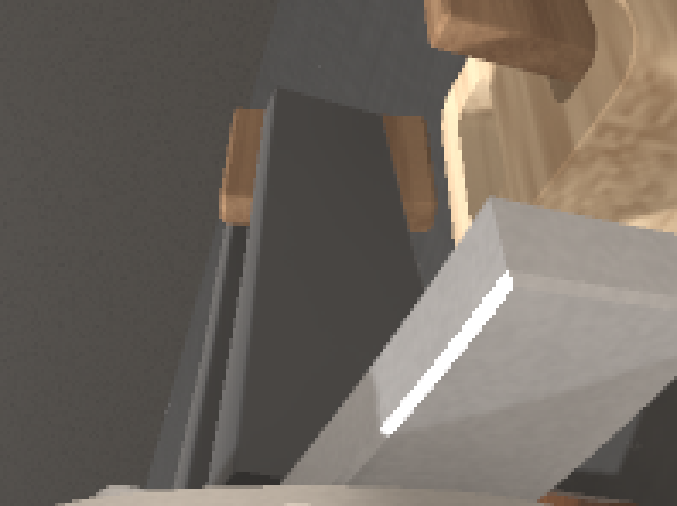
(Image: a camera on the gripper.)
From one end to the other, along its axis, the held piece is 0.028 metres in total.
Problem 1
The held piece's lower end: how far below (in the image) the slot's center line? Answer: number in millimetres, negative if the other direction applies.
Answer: +4.9
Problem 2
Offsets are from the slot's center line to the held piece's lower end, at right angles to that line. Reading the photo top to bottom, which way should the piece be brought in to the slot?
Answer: Toward the top
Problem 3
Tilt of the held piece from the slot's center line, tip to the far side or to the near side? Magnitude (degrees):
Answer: 11° to the near side
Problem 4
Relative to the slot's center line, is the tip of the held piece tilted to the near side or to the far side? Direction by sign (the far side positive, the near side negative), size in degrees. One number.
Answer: -11
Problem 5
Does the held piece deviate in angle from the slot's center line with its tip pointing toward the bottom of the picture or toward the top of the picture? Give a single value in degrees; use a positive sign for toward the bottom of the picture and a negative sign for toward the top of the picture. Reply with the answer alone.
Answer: -11
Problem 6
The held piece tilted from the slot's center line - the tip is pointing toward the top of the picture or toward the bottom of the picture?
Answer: up
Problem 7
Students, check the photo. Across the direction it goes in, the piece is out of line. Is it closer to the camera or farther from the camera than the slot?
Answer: Closer
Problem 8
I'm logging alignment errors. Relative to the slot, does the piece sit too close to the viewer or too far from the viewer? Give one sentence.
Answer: It sits too close to the viewer.
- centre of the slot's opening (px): (479, 148)
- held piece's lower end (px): (429, 172)
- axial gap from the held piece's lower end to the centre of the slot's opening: 10.2 mm
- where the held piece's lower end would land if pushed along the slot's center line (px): (495, 185)
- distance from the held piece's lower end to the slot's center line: 10.0 mm
